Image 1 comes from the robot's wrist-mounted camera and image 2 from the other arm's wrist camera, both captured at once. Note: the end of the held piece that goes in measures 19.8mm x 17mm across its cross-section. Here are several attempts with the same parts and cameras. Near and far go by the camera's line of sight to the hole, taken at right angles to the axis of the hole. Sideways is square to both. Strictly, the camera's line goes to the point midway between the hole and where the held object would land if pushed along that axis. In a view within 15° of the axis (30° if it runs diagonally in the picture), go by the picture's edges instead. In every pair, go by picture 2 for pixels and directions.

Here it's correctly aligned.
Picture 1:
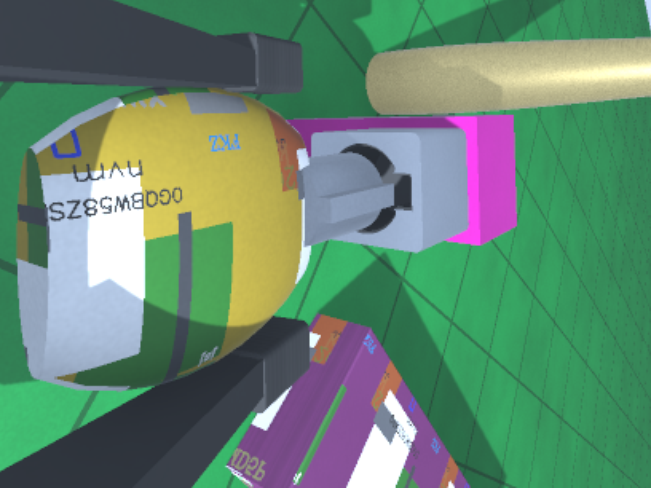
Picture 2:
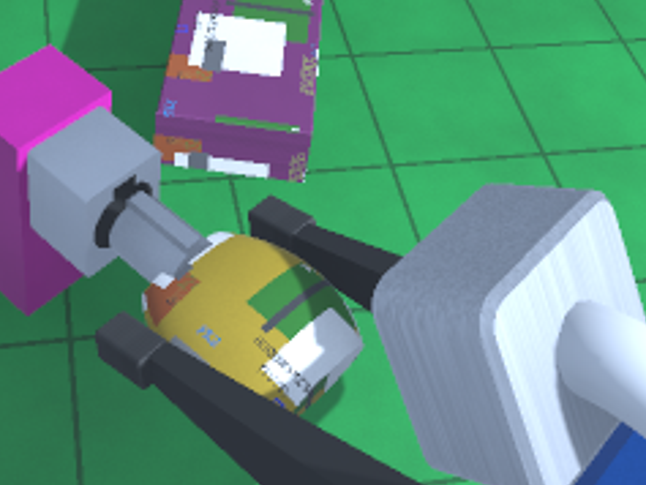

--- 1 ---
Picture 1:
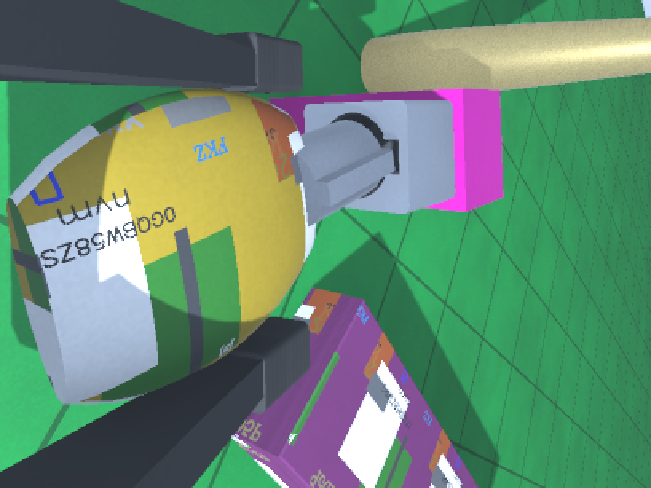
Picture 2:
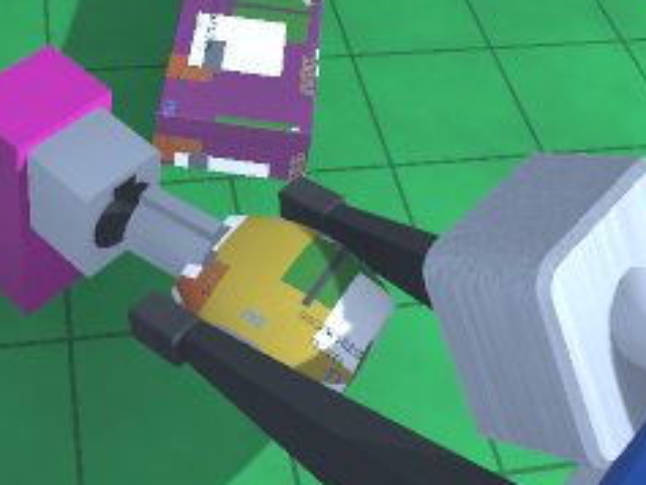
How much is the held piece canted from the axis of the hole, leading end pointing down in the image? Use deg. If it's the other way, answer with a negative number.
9
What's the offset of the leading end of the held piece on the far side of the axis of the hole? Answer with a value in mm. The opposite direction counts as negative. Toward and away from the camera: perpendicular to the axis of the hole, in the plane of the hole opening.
-5.2
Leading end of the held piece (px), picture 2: (142,217)

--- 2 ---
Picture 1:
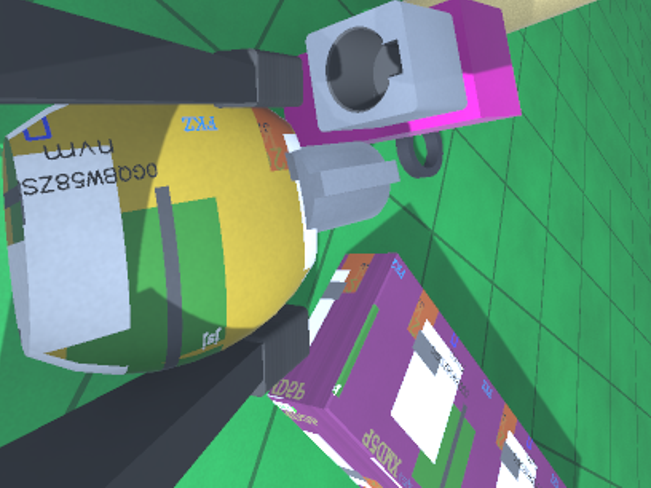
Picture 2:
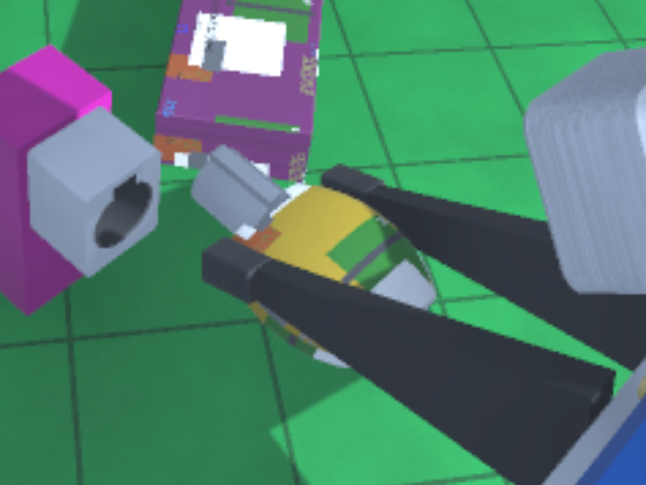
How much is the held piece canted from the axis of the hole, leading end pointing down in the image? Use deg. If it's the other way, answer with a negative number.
-2
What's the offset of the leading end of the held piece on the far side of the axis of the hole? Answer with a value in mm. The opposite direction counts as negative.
11.8
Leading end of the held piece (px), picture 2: (213,173)

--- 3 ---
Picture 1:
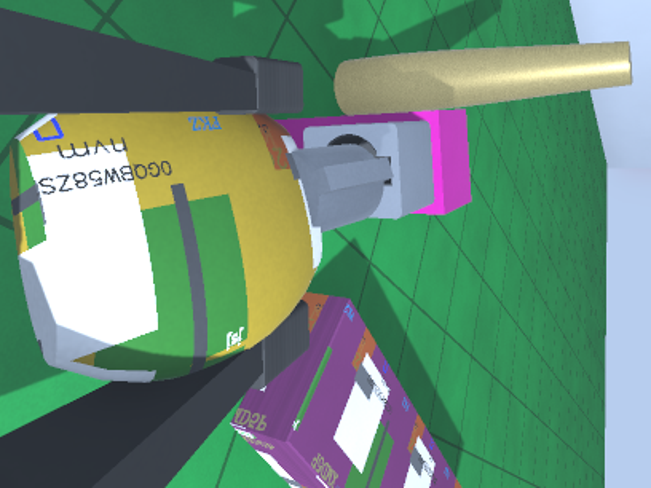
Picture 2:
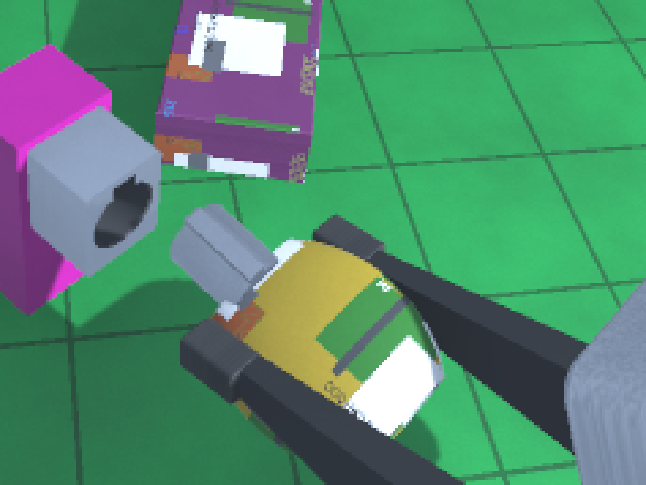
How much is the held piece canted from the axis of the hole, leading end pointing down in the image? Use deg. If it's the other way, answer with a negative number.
-4
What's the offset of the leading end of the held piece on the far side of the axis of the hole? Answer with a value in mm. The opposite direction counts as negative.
-14.2
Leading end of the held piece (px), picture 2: (194,230)

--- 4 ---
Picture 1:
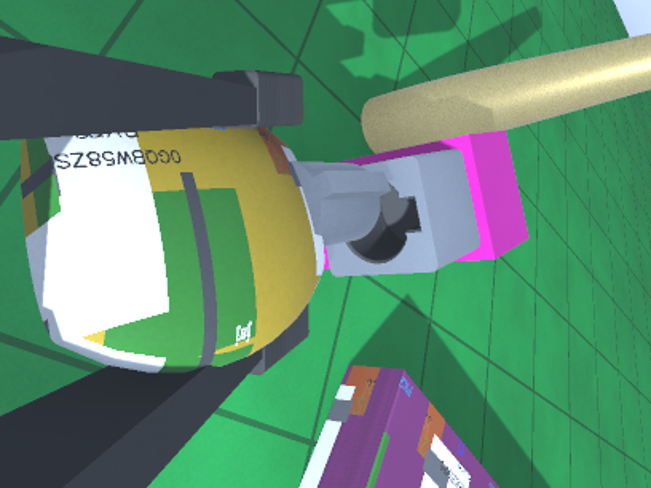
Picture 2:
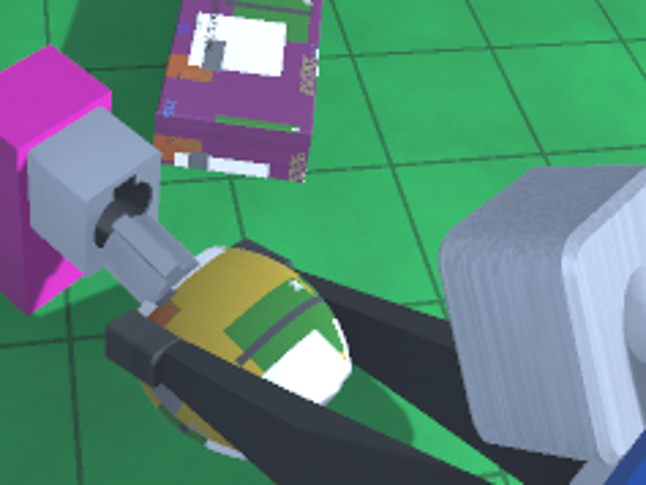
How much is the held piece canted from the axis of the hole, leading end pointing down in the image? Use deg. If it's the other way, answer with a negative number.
-3
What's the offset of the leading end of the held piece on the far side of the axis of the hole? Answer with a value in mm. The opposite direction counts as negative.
-3.1
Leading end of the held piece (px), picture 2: (128,241)
